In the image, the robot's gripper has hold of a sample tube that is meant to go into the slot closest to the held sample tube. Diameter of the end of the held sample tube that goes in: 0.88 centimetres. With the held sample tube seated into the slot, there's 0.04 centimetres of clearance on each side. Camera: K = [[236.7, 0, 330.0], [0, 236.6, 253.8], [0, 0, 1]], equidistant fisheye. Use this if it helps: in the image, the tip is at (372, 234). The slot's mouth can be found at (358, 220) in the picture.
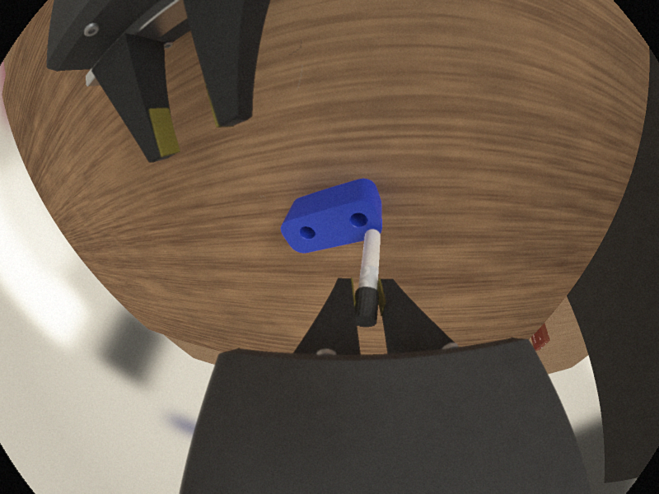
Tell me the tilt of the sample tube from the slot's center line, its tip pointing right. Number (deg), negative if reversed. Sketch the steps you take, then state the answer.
Tip at (372, 234)
50 mm back along its center line: (364, 313)
If it were straight, that would be at (368, 309)
The difference has a component of 3.0 px left
At about 2.33 px/mm, that's 3.0 / 2.33 = 1.3 mm
Its rear end leans asin(1.3 / 50) = 1° that way, so its tip points right
So: 1

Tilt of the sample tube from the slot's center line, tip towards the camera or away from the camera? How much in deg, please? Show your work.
Tip at (372, 234)
50 mm back along its center line: (364, 313)
If it were straight, that would be at (368, 309)
The difference has a component of 3.8 px away from the camera
At about 1.24 px/mm, that's 3.8 / 1.24 = 3.1 mm
Its rear end leans asin(3.1 / 50) = 4° that way, so its tip points towards the camera
So: 4 degrees towards

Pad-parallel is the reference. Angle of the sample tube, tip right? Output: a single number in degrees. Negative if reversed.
10

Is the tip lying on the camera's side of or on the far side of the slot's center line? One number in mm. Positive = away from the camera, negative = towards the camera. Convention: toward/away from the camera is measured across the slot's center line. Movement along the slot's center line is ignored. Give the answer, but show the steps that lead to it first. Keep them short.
Tip at (372, 234), slot at (358, 220)
Gap along the axis ≈ 2.1 mm
Pushed straight in, it lands at (372, 232)
Its miss has a component of 10.6 px away from the camera
Scale that way ≈ 1.41 px/mm
Offset = 10.6 / 1.41 = 7.5 mm
So: 7.5

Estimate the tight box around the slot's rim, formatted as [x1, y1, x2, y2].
[350, 213, 367, 227]

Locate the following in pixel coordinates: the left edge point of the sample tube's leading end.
(365, 233)

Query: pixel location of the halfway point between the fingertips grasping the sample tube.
(364, 284)

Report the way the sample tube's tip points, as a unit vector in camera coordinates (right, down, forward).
[0.18, -0.73, 0.65]

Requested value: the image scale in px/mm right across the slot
1.8
